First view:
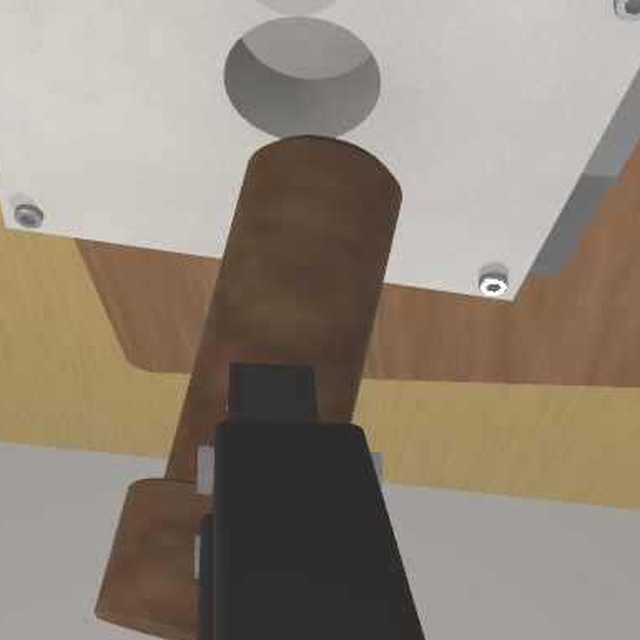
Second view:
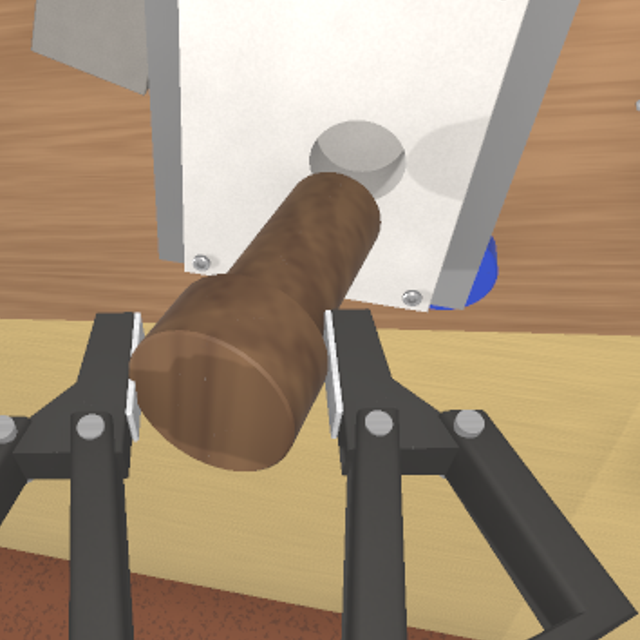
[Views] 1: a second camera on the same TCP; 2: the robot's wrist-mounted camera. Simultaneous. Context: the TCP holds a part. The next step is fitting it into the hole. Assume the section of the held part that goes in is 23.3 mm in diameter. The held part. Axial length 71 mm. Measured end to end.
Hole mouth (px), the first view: (301, 83)
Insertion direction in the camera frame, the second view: [0.22, -0.70, 0.68]
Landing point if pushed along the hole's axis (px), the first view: (334, 104)
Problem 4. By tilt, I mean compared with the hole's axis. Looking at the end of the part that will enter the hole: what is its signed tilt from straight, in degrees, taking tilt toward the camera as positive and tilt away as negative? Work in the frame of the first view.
13°
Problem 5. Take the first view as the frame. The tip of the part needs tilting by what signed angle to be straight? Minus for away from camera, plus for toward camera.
-13°
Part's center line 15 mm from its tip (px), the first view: (304, 265)
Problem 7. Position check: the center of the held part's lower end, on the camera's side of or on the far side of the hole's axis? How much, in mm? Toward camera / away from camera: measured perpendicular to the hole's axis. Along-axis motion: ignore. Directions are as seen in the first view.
3.3 mm to the far side
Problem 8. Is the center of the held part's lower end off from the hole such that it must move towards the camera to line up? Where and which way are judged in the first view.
Yes
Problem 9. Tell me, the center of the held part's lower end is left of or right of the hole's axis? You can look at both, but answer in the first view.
Right
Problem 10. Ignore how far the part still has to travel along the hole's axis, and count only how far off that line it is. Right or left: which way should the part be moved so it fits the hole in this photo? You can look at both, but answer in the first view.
left
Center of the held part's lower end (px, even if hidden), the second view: (335, 213)
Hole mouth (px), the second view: (356, 163)
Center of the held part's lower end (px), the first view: (326, 173)
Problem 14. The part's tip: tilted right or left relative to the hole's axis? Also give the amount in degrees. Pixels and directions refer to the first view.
7 deg right
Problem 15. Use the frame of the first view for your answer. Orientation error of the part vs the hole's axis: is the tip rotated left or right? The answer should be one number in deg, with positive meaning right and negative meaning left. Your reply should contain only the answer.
7
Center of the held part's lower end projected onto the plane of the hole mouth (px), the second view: (341, 179)
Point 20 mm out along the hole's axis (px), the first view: (288, 186)
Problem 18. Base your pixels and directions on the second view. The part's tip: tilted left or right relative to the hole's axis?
Right
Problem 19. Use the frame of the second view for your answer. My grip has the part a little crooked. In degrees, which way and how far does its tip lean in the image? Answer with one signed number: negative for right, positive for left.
-13°
